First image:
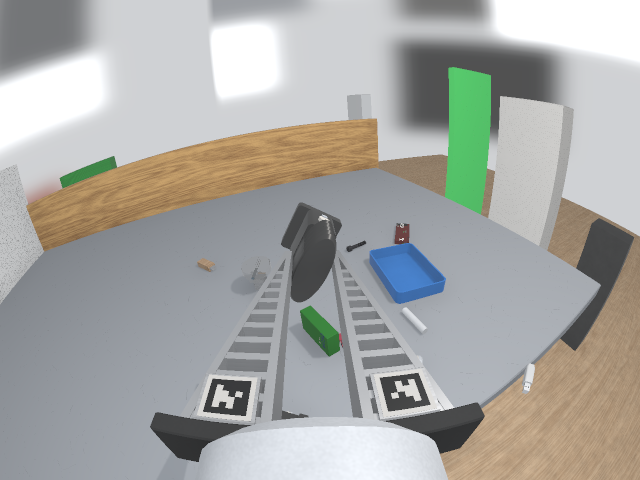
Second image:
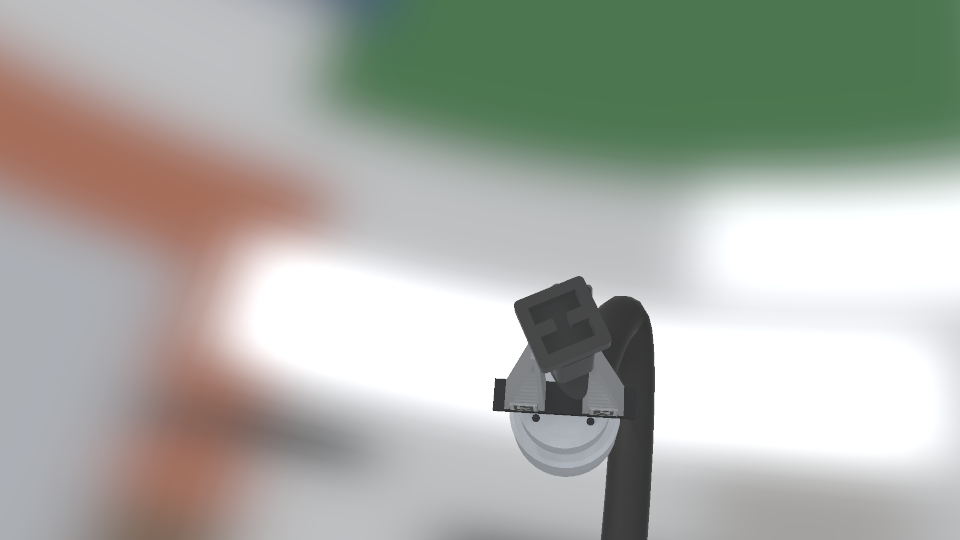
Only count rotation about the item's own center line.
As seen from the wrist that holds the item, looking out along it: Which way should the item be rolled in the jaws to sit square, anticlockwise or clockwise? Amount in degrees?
26.1° anticlockwise
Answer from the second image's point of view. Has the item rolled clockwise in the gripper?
no
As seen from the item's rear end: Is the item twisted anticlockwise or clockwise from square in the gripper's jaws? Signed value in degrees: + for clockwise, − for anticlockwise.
26.1
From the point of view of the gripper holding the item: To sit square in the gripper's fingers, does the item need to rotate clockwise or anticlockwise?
anticlockwise
